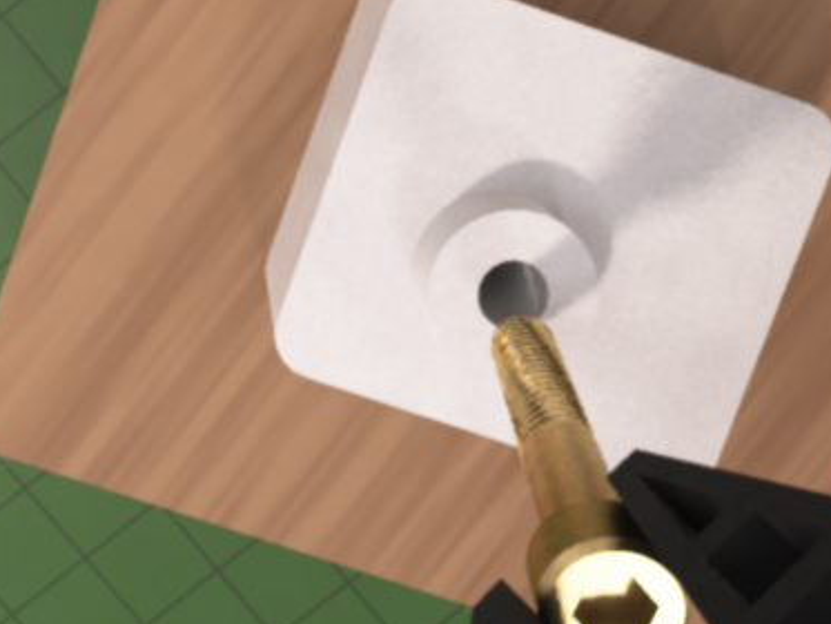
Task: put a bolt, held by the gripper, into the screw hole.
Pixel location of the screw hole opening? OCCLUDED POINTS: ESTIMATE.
[513, 295]

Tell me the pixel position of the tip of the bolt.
[522, 344]

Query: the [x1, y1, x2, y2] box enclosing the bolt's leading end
[490, 315, 554, 372]

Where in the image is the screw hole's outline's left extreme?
[477, 295]

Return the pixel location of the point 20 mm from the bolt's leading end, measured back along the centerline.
[554, 436]

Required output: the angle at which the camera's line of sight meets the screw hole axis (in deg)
24

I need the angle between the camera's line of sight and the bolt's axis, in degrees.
29

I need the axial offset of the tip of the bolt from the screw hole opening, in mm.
9

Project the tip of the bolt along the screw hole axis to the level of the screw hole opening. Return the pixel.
[502, 318]

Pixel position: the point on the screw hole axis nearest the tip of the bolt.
[533, 319]

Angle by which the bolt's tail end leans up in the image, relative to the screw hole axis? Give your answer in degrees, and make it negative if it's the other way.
-6

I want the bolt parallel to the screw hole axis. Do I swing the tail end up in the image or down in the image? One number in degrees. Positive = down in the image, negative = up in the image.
-6

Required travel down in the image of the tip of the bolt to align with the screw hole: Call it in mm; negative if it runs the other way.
-3

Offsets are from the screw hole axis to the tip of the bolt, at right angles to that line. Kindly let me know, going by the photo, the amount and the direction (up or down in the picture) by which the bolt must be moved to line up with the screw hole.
Up, 3 mm

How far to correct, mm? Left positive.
-1 mm

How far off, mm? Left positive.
1 mm

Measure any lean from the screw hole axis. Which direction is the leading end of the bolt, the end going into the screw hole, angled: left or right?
right

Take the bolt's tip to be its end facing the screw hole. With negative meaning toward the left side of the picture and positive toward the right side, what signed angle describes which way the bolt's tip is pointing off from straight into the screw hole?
+6°
